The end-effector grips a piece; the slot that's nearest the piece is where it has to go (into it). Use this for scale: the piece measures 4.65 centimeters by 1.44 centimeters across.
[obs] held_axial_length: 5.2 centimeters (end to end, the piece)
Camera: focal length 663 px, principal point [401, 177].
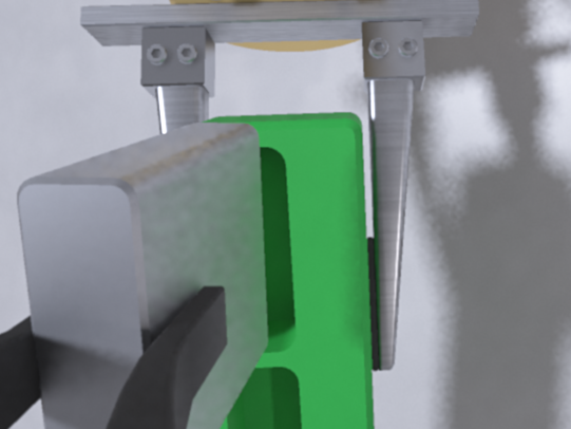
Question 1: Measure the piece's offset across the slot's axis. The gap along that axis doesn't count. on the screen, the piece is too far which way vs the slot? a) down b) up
b
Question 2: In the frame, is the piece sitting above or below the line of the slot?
Above
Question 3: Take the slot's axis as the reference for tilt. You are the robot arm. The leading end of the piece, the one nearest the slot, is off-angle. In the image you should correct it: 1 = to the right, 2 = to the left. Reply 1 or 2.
2
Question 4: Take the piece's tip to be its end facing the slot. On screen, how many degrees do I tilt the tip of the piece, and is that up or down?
2°, down
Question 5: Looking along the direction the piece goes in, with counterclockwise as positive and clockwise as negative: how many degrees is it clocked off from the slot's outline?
-2°
